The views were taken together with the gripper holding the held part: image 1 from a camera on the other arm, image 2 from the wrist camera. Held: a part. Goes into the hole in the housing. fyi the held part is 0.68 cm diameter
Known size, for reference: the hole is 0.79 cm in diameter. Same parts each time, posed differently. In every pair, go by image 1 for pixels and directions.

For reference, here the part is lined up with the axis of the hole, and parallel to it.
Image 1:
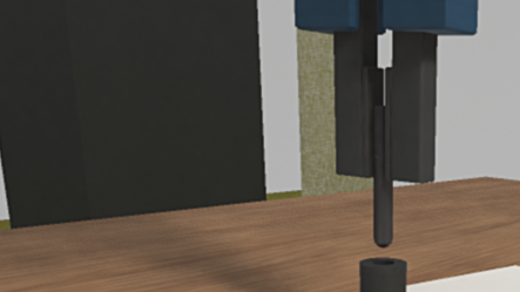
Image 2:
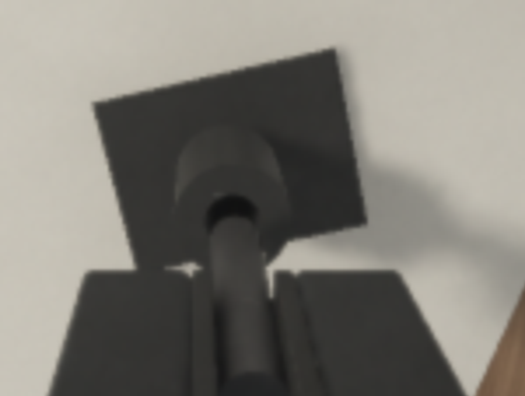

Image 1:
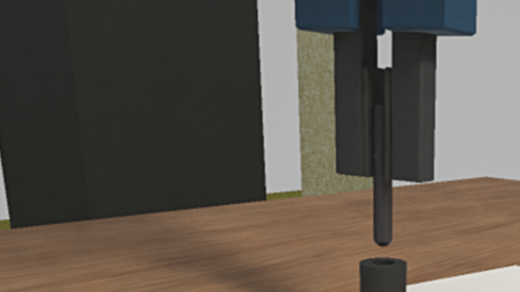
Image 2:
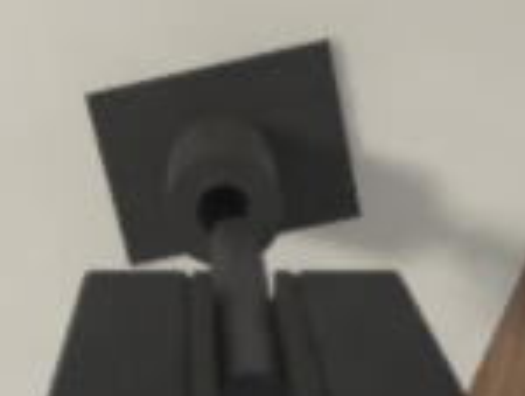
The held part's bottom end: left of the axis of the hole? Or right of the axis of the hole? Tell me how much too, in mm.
0.1 mm left

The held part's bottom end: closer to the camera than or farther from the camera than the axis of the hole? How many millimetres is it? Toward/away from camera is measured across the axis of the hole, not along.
1.9 mm farther

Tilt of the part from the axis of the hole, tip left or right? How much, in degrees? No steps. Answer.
0 deg

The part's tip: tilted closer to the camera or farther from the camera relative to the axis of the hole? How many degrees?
0 deg

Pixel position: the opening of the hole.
(383, 262)

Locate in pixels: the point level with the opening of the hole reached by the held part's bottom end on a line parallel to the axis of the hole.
(382, 261)

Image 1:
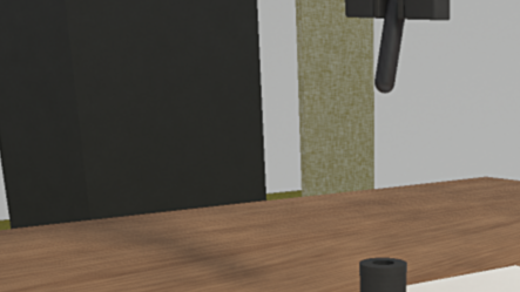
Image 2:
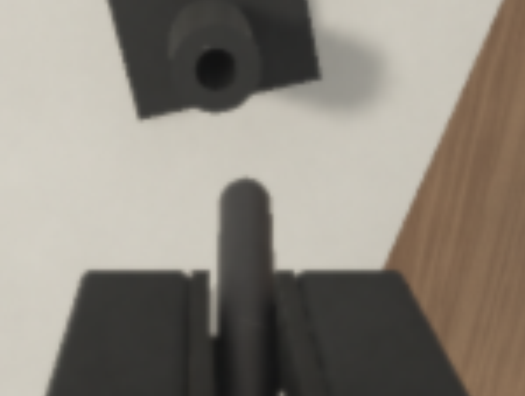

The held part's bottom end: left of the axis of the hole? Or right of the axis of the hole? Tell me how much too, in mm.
0.1 mm left

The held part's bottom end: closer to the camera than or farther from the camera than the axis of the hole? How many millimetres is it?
1.7 mm farther

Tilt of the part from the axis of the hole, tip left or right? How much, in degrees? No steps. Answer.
9 deg left

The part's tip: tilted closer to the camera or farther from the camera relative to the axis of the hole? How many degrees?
6 deg closer

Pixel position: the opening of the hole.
(383, 262)

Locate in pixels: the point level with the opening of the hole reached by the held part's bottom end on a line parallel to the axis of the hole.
(383, 261)

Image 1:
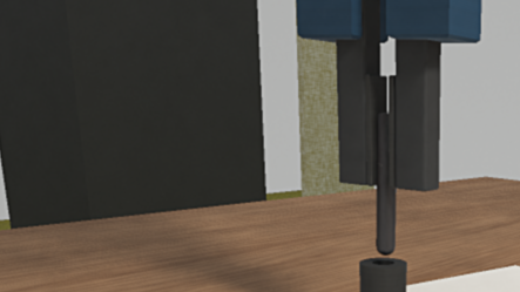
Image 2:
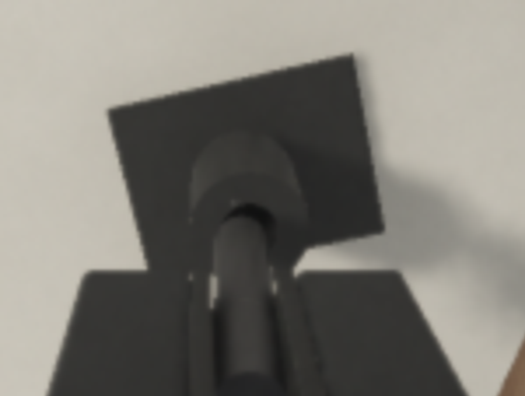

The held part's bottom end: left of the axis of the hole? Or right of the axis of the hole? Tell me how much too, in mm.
0.8 mm right

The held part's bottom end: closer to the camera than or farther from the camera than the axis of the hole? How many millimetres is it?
1.3 mm closer

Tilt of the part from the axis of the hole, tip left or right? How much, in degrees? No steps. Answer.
1 deg left

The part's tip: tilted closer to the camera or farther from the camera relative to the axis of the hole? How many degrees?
0 deg

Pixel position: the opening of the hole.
(383, 262)

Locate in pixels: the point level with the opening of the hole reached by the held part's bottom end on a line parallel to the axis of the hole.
(385, 263)

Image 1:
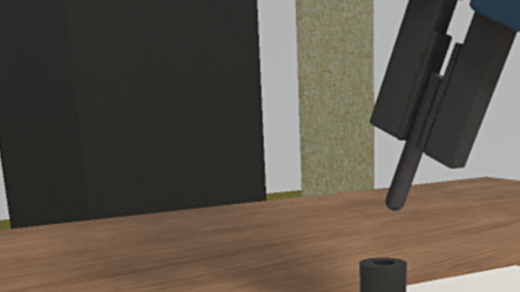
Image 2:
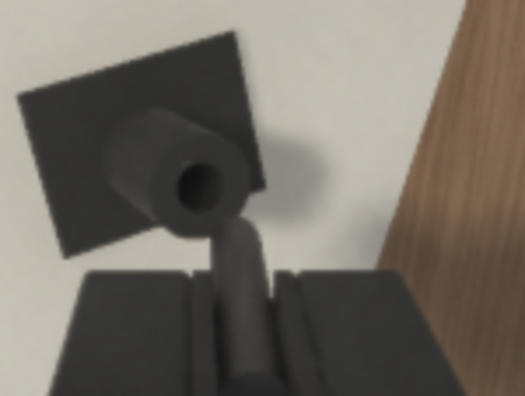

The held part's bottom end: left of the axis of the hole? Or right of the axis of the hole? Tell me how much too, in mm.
3.0 mm right

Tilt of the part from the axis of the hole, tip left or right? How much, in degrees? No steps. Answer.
18 deg left

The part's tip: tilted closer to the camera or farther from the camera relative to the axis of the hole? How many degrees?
12 deg farther

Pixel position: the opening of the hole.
(383, 262)

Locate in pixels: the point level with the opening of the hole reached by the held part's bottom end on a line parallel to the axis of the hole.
(391, 262)

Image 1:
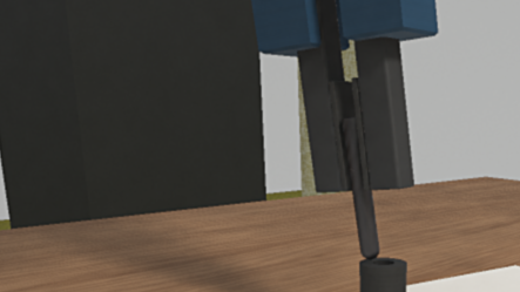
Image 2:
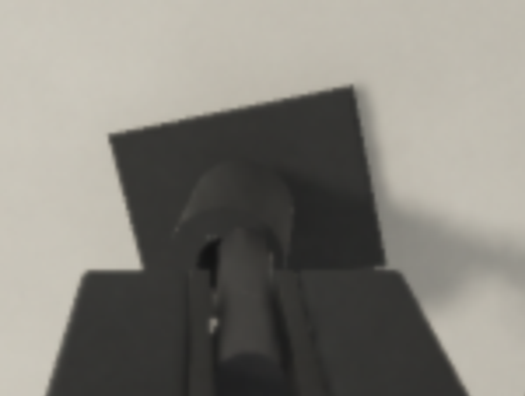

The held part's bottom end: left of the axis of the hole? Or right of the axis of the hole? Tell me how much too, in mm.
4.2 mm left

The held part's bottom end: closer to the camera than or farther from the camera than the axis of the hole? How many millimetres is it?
1.2 mm closer

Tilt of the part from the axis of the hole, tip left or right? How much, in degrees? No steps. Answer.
7 deg right

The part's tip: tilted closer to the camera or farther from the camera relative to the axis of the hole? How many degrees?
0 deg

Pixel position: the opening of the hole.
(383, 262)

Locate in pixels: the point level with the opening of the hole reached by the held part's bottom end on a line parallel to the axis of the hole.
(371, 263)
